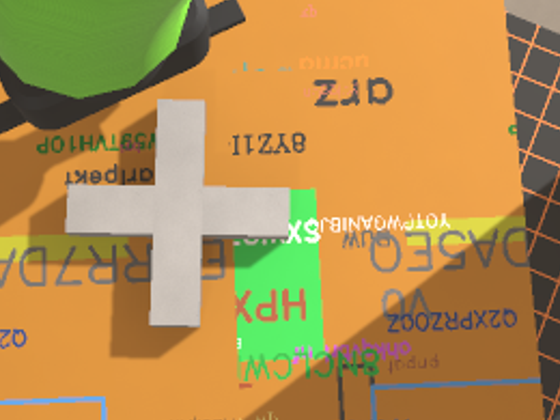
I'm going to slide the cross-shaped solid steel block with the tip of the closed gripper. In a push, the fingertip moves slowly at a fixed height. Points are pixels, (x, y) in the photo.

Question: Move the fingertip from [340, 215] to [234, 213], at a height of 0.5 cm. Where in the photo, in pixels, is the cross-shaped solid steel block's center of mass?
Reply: [178, 212]

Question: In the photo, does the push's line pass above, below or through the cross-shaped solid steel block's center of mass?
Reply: Through it

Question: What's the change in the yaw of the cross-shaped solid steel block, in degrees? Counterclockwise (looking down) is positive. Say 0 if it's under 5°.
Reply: 0
